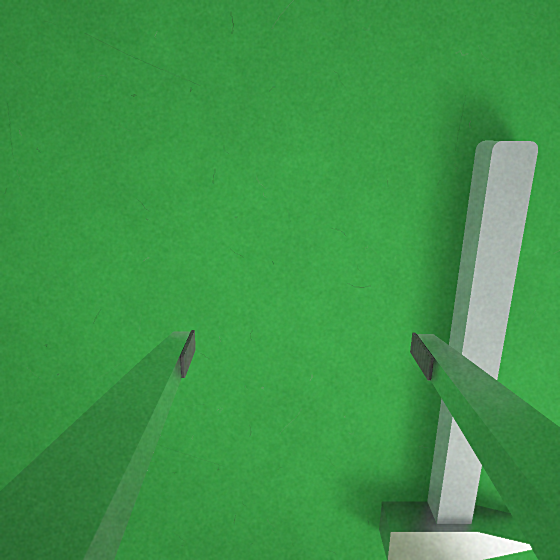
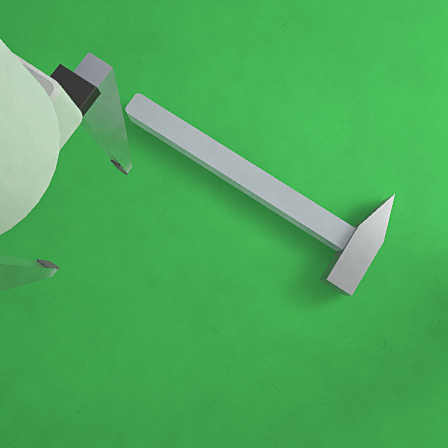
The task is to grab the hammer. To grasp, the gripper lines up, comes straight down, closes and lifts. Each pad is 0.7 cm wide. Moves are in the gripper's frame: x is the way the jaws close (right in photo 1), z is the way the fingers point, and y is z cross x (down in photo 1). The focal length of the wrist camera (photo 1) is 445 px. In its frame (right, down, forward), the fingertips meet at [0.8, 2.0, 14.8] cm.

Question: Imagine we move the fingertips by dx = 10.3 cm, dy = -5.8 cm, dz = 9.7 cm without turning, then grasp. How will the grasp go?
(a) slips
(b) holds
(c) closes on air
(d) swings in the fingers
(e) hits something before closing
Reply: d

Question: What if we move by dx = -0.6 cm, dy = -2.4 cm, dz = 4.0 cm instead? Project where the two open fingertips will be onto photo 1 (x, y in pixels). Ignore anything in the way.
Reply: [195, 241] and [373, 244]

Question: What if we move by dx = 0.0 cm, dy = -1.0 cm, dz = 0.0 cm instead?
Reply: [194, 311] and [414, 314]

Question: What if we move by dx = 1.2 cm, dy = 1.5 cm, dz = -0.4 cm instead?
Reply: [231, 384] and [445, 386]

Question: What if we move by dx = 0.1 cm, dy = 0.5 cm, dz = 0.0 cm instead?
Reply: [198, 353] and [411, 355]

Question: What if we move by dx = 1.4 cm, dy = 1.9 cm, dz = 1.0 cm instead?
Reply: [239, 377] and [434, 379]

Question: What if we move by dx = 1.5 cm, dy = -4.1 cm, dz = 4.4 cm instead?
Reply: [247, 198] and [426, 201]
